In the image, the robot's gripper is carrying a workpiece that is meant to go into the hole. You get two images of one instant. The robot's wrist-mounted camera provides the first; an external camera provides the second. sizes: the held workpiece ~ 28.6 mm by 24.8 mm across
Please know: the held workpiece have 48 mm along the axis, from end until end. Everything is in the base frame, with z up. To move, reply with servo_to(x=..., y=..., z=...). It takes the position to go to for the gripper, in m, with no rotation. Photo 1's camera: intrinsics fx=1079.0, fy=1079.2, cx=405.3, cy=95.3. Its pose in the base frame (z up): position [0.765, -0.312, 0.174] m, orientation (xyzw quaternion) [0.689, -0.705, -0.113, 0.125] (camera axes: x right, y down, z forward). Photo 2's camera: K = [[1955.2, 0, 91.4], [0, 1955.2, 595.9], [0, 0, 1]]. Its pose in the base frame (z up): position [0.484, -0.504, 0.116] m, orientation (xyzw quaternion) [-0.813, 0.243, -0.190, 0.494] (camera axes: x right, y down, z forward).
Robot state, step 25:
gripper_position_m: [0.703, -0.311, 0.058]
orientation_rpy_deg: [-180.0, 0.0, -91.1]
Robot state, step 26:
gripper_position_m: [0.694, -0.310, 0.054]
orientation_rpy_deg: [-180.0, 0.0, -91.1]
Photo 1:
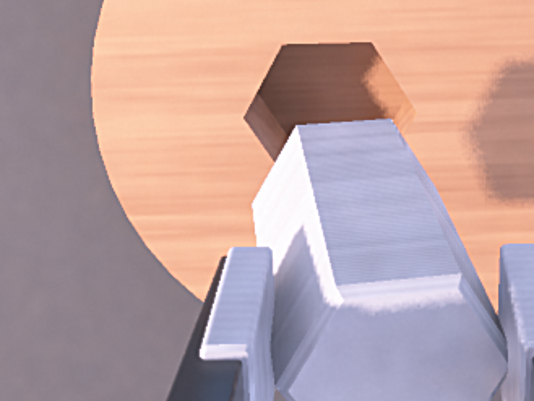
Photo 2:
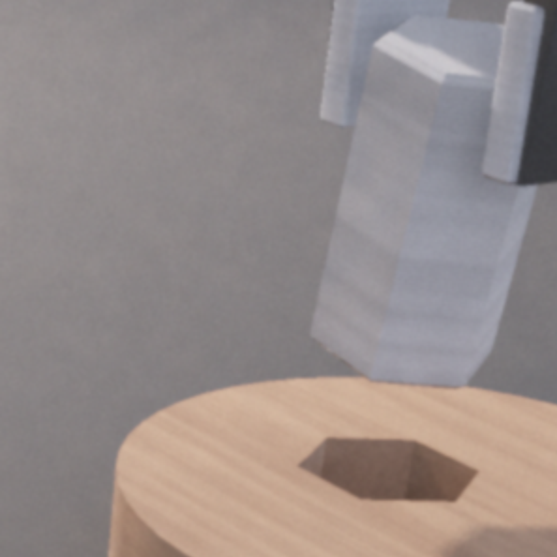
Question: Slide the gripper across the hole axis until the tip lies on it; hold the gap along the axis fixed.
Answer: servo_to(x=0.699, y=-0.307, z=0.054)

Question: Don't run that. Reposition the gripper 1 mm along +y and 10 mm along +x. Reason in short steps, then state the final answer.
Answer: Now at [0.694, -0.310, 0.054]
Move by [0.010, 0.001, 0.000]
x: 0.694 + 0.010 = 0.704
y: -0.310 + 0.001 = -0.309
z: 0.054 + 0.000 = 0.054
Answer: servo_to(x=0.704, y=-0.309, z=0.054)

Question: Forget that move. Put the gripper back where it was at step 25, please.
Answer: servo_to(x=0.703, y=-0.311, z=0.058)
